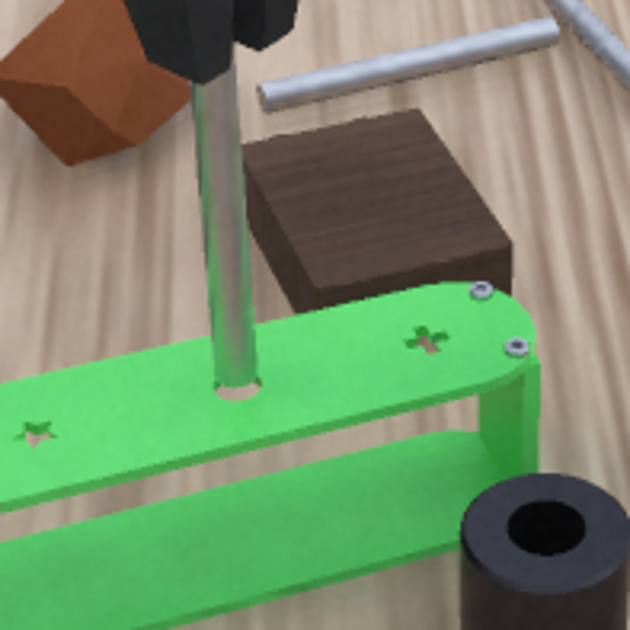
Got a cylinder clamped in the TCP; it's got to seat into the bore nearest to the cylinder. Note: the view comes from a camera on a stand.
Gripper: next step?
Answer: It's lined up and straight, so push it straight in.
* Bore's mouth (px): (237, 385)
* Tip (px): (236, 374)
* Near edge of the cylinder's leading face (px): (237, 387)
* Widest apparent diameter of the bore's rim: 49 px
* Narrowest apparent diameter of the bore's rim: 31 px
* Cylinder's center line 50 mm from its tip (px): (215, 106)
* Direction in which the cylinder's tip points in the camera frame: [-0.03, 0.81, 0.58]
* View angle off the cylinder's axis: 50.7°
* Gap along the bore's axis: 0.2 cm
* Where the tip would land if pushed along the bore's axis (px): (237, 385)
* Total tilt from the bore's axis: 0.0°
